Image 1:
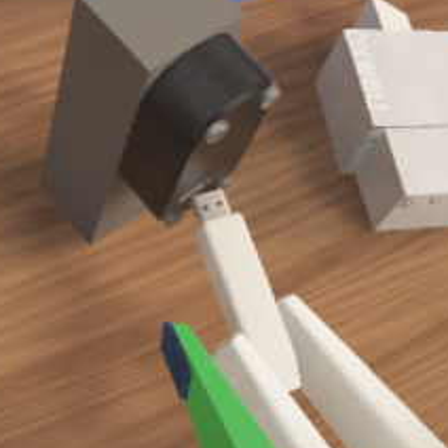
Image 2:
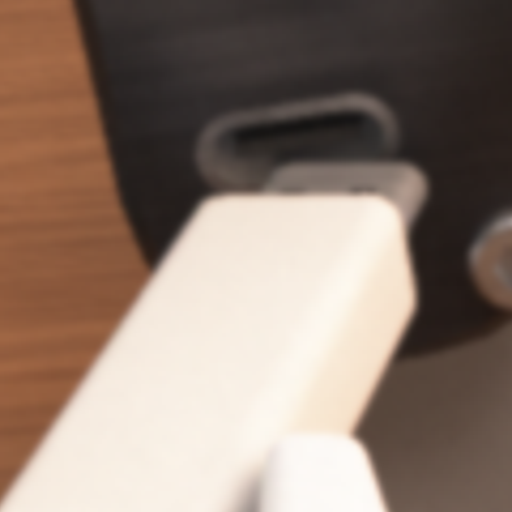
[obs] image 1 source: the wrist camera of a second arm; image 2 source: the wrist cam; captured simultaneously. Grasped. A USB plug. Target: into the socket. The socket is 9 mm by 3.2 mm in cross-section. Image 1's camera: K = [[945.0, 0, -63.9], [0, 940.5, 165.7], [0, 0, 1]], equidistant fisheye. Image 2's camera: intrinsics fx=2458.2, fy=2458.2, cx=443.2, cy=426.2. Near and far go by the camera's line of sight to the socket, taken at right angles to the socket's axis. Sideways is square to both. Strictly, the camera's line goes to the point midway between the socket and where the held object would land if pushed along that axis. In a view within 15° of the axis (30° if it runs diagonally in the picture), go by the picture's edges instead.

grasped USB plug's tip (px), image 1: (205, 194)
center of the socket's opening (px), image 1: (194, 189)
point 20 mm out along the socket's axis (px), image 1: (252, 258)
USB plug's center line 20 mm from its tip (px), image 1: (237, 276)
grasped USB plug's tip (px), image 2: (349, 183)
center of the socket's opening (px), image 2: (297, 146)
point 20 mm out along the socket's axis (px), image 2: (284, 304)
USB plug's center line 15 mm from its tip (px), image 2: (257, 342)
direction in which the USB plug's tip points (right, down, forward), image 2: [0.25, -0.56, 0.79]
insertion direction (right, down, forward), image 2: [-0.02, -0.45, 0.89]
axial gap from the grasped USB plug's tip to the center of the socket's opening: 2 mm
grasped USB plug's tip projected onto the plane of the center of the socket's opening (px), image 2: (350, 171)
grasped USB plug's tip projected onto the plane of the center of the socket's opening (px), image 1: (200, 188)
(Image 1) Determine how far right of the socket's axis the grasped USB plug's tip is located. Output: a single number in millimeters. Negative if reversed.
1
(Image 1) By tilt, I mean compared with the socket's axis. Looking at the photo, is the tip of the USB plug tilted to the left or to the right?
To the right.
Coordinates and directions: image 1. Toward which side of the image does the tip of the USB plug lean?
Right
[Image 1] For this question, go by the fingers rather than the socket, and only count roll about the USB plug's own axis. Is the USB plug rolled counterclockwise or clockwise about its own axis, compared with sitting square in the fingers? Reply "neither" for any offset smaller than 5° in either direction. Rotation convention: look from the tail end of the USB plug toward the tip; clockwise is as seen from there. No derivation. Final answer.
counterclockwise
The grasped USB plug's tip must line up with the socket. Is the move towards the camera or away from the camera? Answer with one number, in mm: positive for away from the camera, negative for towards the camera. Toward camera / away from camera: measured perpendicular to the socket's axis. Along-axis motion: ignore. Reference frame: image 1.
-3
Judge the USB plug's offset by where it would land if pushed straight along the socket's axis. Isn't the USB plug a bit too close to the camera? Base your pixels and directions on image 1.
No
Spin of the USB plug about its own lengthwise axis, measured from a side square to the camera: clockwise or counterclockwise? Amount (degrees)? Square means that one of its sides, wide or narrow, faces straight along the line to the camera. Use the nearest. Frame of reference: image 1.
25.8° clockwise
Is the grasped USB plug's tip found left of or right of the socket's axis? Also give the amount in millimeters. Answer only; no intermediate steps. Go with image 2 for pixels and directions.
3 mm right
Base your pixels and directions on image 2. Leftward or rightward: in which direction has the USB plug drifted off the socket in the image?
Rightward
